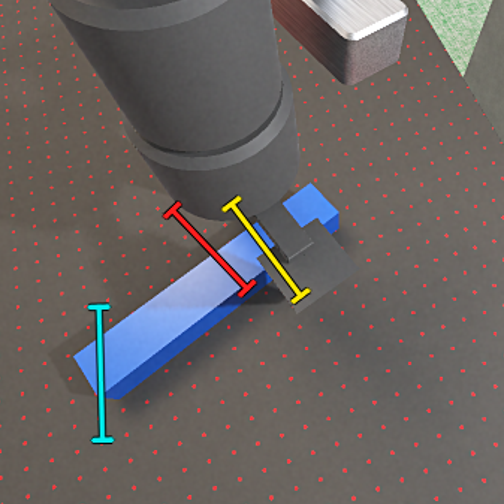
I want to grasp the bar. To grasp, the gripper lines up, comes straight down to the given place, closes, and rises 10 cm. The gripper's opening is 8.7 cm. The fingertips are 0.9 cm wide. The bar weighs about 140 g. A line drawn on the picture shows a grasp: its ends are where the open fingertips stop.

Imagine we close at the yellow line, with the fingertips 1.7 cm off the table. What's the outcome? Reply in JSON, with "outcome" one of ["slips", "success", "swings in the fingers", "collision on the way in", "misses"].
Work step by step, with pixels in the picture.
Open fingertips: (231, 204) and (300, 295)
Way in: clear.
The fingers overlap it by 0.9 cm from their tips.
Width at the pads: 3.1 cm
Once gripped, the pads press on it head-on.
Weight: about 140 g
Center of mass: (219, 285), 4.0 cm horizontally from the middle of where it's gripped
The pads can hold that.
Answer: {"outcome": "success"}
